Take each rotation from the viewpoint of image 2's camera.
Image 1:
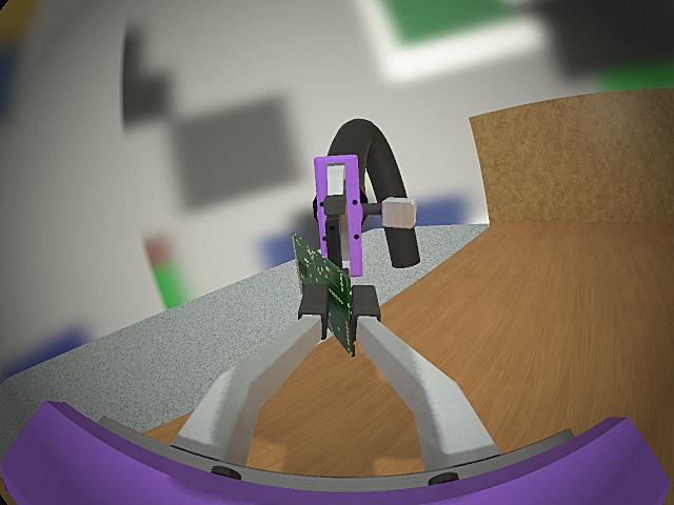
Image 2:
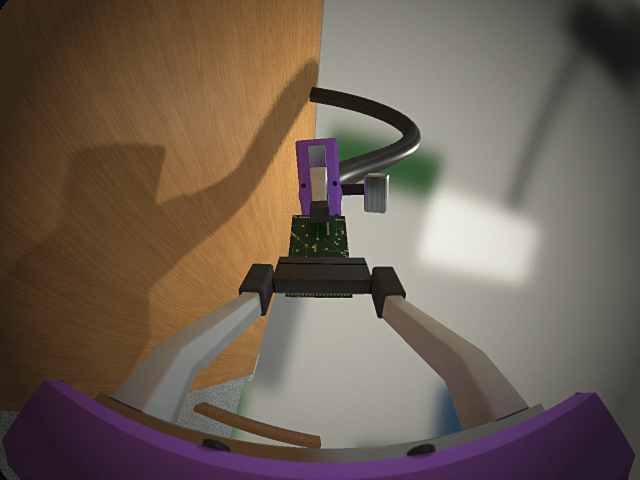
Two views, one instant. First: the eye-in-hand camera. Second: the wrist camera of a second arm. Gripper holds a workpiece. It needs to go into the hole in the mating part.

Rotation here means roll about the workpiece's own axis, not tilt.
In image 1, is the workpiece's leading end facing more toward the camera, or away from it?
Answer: away

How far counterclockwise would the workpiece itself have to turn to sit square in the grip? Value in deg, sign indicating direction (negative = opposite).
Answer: 6.5

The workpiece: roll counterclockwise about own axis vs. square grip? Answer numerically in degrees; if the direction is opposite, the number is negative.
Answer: -6.5
